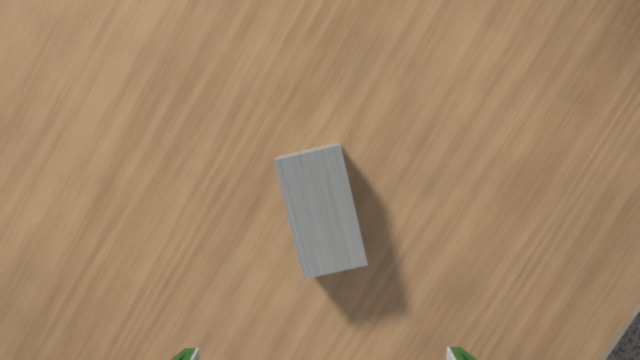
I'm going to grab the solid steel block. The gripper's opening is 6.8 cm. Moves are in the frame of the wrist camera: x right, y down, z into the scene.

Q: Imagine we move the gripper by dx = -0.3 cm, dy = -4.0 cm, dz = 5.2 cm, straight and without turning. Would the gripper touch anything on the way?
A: No.
